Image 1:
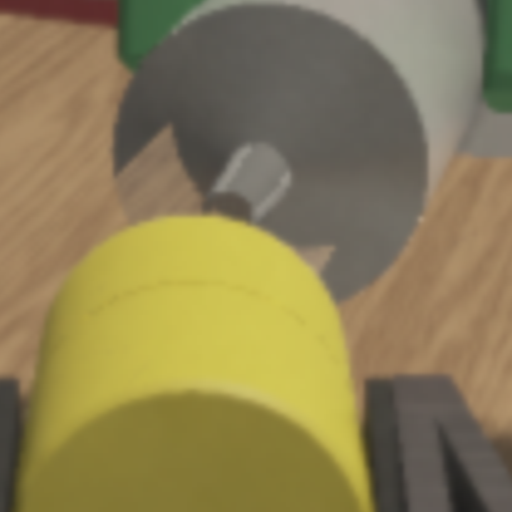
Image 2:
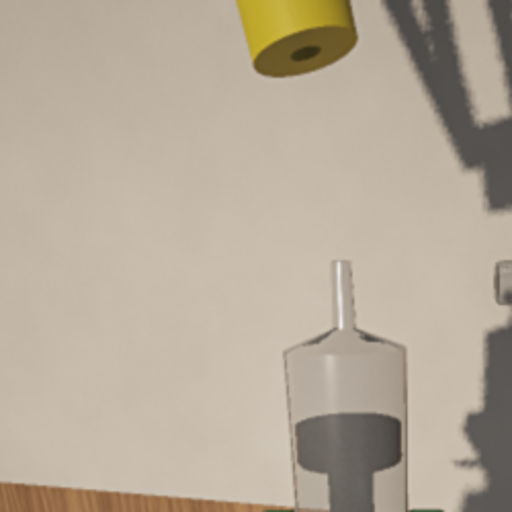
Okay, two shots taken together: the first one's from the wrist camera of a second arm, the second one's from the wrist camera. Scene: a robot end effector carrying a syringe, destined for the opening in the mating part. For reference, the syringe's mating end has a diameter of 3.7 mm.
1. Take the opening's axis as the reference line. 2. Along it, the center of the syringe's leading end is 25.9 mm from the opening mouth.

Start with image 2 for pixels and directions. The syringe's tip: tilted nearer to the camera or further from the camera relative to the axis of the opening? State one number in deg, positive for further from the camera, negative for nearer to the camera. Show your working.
If it were straight, the syringe would be seen about 88° from end-on
It's seen about 88° from end-on
Its back end leans 88 - 88 = 0°
So: 0
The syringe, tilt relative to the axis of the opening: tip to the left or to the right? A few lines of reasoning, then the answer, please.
Tip at (341, 261)
30 mm back along its center line: (349, 456)
If it were straight, that would be at (387, 450)
The difference has a component of 37.7 px to the left
At about 6.02 px/mm, that's 37.7 / 6.02 = 6.3 mm
Its back end leans asin(6.3 / 30) = 12° that way, so its tip points to the right
So: right
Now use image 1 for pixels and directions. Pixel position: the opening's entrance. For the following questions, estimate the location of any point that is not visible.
(191, 364)
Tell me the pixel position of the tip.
(227, 217)
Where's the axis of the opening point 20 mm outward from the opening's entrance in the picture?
(191, 247)
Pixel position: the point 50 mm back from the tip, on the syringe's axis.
(363, 35)
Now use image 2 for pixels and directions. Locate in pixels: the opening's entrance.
(305, 53)
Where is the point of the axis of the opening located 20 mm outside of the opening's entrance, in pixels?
(343, 215)
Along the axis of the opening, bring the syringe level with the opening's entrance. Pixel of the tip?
(291, 57)
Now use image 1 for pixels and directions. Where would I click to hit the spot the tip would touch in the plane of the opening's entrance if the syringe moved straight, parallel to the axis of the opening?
(233, 362)
